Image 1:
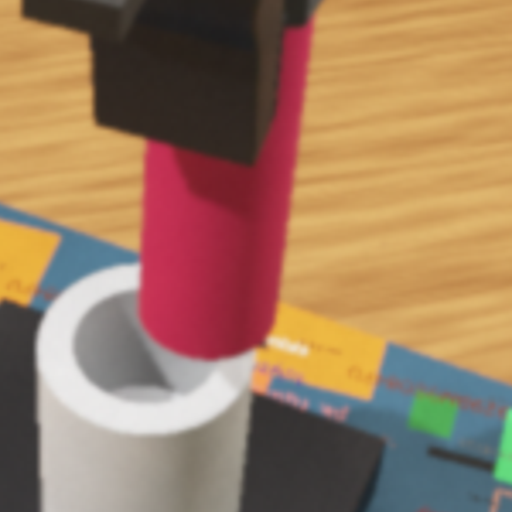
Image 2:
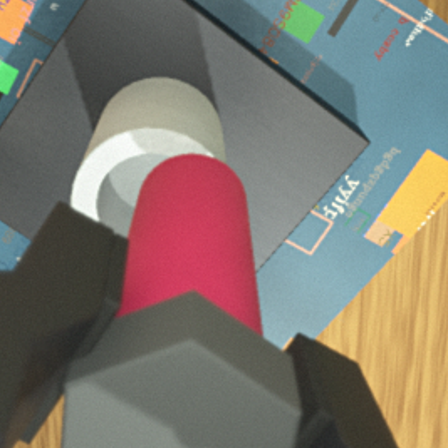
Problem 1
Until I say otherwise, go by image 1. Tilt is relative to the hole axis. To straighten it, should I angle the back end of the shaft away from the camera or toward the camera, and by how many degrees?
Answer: Toward the camera, 2 degrees

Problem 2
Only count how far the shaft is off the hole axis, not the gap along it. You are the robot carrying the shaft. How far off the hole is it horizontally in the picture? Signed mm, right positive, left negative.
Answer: +10.4 mm

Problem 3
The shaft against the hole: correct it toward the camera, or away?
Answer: away

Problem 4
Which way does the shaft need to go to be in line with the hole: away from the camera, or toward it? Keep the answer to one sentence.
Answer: It needs to go away from the camera.
